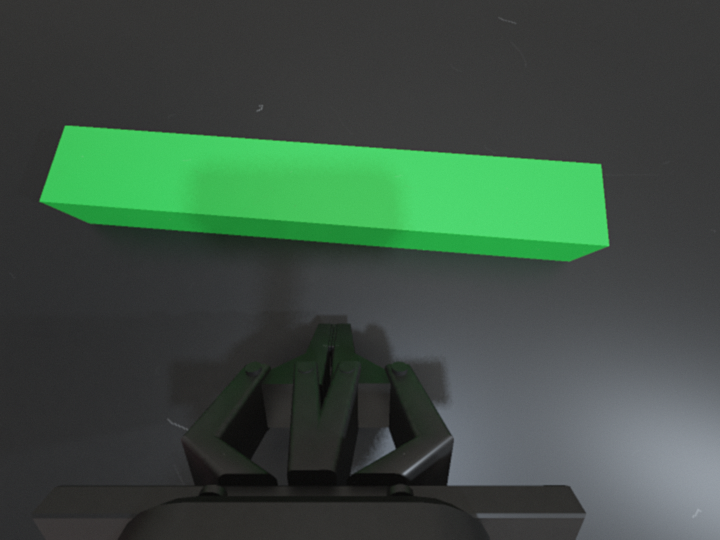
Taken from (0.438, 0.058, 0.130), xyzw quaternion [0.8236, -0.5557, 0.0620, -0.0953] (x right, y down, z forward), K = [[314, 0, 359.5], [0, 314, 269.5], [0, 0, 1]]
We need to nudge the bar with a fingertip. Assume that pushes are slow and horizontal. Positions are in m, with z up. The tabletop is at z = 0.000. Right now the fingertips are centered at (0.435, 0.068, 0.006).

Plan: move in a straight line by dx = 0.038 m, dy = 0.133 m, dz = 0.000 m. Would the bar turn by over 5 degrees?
Yes

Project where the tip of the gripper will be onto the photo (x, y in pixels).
(95, 148)

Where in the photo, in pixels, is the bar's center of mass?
(326, 196)
